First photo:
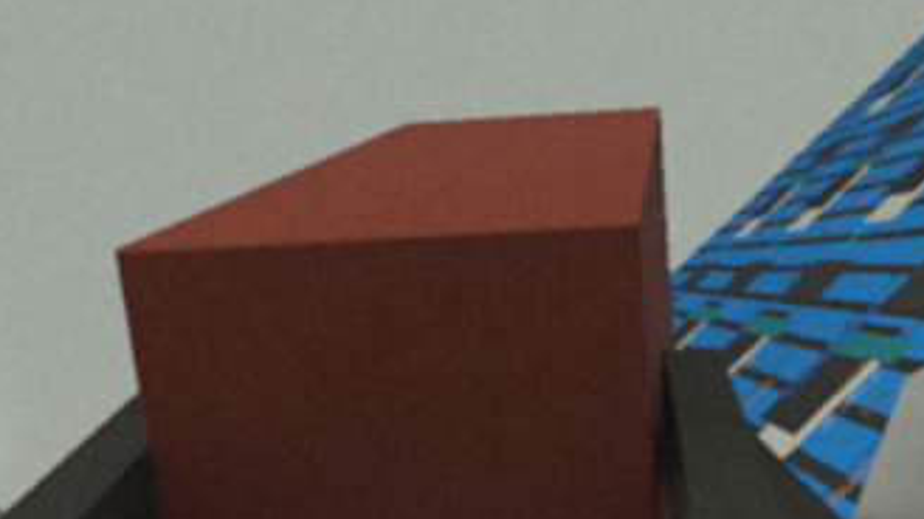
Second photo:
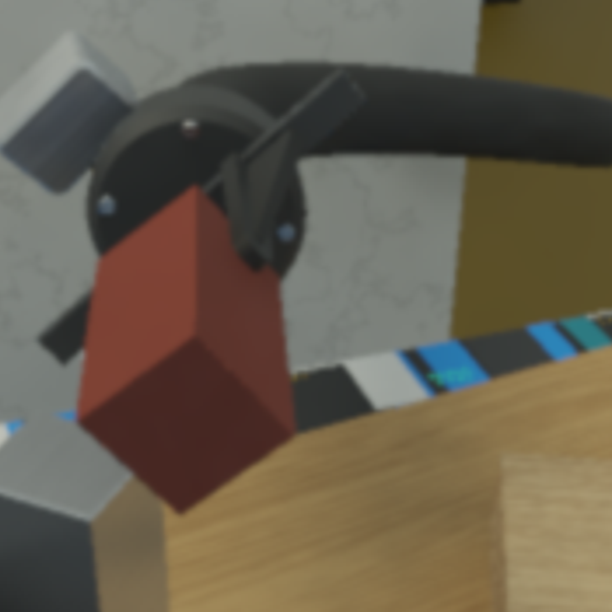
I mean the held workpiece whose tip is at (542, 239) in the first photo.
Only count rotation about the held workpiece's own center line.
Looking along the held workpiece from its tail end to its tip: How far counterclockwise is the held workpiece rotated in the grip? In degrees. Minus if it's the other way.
3

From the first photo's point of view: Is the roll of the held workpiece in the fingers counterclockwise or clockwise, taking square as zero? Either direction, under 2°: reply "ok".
Counterclockwise

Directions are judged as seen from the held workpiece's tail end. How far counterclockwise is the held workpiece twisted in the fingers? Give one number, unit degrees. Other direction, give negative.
3
